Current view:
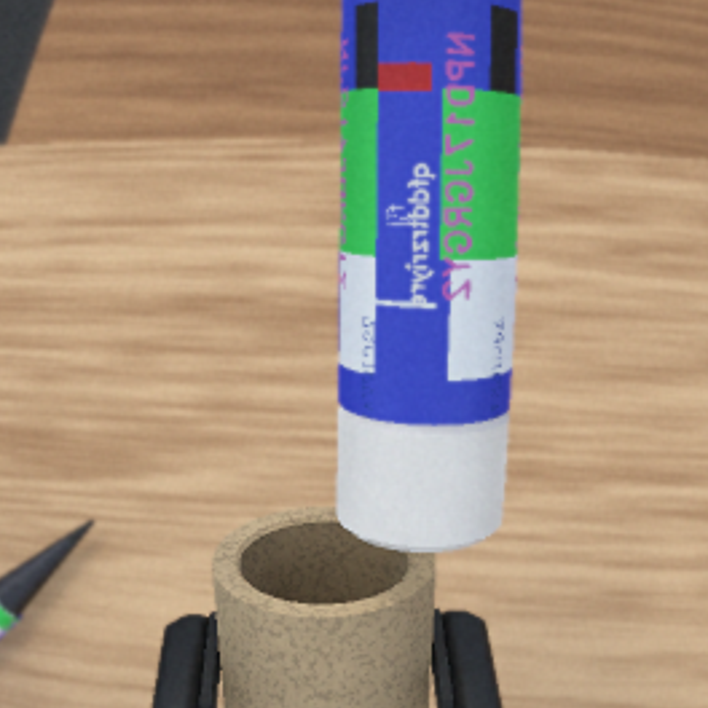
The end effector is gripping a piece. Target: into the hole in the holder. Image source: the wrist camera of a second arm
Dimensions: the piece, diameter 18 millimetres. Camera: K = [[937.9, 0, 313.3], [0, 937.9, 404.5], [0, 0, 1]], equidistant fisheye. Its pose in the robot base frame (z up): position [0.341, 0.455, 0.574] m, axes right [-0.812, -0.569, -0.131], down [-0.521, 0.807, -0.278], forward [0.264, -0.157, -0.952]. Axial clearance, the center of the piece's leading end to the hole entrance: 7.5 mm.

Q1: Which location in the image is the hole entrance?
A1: x=324, y=556
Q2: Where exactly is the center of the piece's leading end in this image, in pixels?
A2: x=419, y=523
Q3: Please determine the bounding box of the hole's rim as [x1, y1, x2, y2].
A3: [239, 518, 409, 601]
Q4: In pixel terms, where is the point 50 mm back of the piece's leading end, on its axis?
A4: x=431, y=48
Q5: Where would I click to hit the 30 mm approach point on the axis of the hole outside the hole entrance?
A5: x=319, y=308
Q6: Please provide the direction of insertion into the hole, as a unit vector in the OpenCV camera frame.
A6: [0.02, 0.94, 0.35]
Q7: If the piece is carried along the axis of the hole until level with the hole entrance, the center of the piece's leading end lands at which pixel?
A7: x=417, y=582
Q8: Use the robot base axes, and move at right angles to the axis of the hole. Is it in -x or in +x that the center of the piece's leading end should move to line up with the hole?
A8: +x
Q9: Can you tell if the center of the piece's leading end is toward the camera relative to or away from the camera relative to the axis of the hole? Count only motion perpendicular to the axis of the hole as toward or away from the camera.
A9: Toward
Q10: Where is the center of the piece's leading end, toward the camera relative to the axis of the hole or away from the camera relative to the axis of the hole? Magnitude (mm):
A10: Toward, 6 mm
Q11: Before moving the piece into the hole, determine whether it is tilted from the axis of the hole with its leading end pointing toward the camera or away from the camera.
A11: Toward
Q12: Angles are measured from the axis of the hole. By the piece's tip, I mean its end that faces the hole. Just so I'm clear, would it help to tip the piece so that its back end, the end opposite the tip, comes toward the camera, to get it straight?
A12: Yes
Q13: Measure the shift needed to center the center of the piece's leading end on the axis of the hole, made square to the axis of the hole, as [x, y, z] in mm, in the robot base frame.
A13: [11.1, 3.3, -3.8]
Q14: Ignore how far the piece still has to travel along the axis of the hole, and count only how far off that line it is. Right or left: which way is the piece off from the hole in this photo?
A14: It's off to the right.
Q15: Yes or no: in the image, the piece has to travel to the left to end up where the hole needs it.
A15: Yes
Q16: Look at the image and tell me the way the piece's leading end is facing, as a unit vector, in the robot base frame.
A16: [-0.43, 0.74, -0.51]
